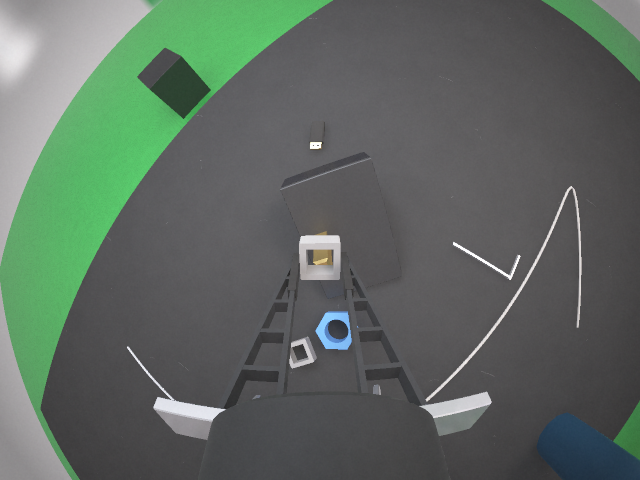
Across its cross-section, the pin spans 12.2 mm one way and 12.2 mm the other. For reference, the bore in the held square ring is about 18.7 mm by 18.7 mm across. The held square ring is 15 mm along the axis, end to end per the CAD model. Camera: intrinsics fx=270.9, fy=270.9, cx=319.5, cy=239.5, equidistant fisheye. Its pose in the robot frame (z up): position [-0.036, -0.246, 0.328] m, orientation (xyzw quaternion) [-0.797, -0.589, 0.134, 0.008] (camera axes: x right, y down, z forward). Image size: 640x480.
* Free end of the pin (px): (323, 267)
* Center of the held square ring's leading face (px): (320, 253)
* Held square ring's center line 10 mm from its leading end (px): (320, 259)
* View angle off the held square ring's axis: 24°
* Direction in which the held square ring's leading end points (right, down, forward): [0.01, -0.36, 0.93]
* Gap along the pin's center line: 6.1 mm
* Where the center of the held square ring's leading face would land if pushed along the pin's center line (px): (320, 249)

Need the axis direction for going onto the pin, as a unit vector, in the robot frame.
[-0.61, 0.00, -0.79]

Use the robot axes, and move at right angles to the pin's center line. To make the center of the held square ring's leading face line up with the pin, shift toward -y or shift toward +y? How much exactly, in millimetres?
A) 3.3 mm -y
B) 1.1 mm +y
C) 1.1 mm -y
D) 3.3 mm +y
A

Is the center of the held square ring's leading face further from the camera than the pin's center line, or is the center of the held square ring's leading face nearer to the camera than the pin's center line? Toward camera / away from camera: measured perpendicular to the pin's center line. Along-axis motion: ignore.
Nearer

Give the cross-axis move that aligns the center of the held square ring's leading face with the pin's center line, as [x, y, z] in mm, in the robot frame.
[12.5, -3.3, -9.6]

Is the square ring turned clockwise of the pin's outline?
Yes.

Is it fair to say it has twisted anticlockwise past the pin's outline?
No

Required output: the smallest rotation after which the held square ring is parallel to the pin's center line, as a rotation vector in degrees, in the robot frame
[1, 5, 0]
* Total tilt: 5°
